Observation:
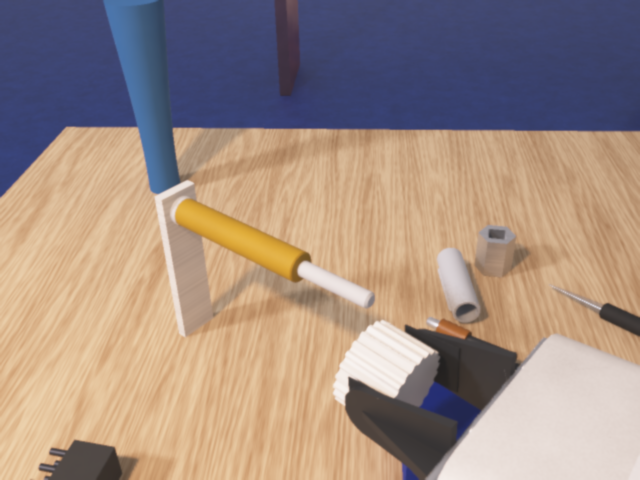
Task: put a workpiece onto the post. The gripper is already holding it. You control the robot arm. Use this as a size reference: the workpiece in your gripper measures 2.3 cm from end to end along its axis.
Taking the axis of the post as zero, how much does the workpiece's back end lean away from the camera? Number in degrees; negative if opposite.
4
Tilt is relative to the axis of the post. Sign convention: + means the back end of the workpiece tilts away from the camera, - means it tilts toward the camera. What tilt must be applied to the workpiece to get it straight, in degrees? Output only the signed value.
-4
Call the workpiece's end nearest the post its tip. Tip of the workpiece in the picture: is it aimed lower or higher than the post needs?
higher
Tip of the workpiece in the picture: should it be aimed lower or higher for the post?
lower
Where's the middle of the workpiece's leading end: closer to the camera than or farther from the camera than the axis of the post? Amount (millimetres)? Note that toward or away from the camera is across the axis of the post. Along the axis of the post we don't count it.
4.7 mm closer
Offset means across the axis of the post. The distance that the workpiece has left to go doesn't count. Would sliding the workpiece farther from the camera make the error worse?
No
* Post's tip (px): [371, 301]
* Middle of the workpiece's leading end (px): [362, 360]
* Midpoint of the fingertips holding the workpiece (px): [378, 371]
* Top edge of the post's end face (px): [374, 295]
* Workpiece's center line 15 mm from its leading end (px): [395, 382]
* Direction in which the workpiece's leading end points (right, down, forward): [-0.76, -0.42, 0.50]
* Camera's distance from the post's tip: 26.7 cm
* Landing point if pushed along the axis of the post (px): [341, 349]
